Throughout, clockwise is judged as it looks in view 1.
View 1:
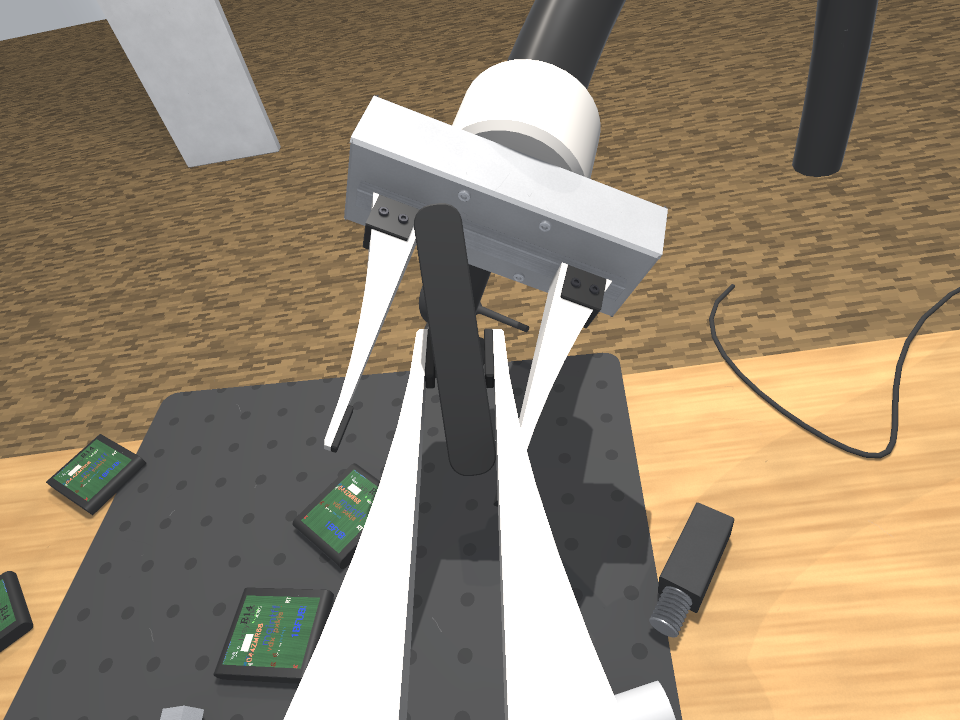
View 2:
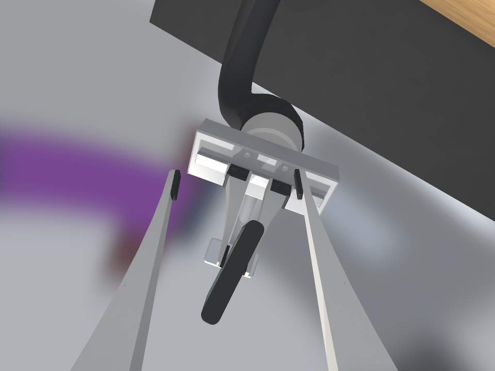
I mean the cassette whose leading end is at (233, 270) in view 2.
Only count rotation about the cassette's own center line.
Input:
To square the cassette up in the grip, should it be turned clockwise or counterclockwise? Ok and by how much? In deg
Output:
clockwise, 8.0 degrees
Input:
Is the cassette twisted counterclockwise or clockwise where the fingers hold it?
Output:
counterclockwise
